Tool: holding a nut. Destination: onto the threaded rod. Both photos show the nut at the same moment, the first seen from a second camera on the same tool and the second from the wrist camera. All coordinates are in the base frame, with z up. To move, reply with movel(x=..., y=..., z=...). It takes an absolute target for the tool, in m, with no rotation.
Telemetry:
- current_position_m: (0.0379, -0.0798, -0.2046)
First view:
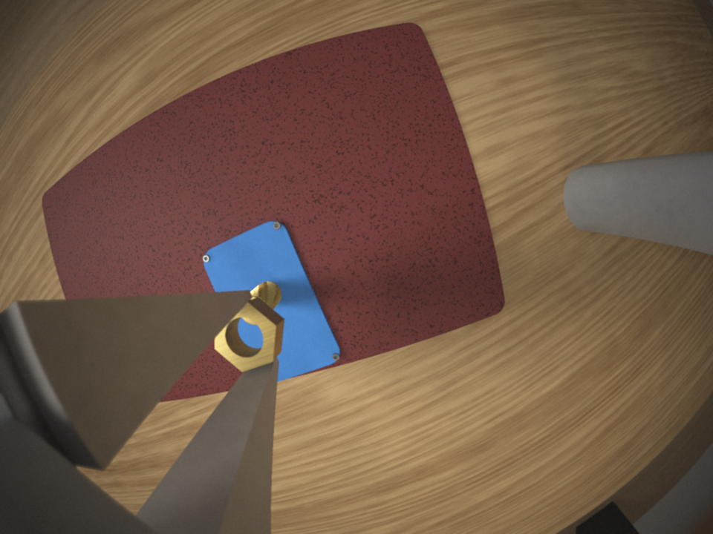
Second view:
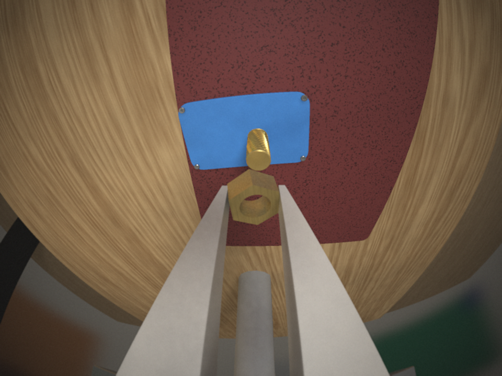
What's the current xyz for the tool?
(0.0379, -0.0798, -0.2046)
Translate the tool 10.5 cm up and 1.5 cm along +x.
movel(x=0.0529, y=-0.0798, z=-0.0996)
